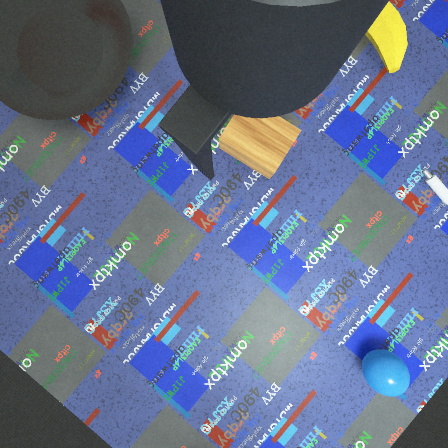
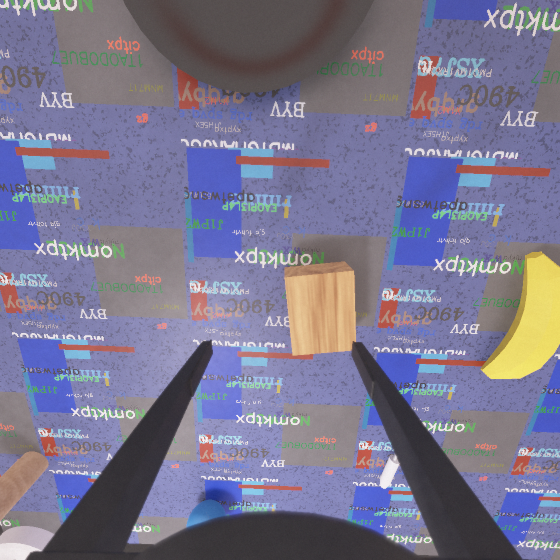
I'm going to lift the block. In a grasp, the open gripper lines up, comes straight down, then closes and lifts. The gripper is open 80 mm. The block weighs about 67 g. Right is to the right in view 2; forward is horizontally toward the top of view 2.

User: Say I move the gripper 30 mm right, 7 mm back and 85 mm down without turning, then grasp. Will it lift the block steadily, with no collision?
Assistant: Yes.

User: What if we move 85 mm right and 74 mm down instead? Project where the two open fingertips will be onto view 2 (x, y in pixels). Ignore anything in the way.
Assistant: (335, 300) and (431, 301)

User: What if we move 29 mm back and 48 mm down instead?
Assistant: (230, 348) and (333, 349)
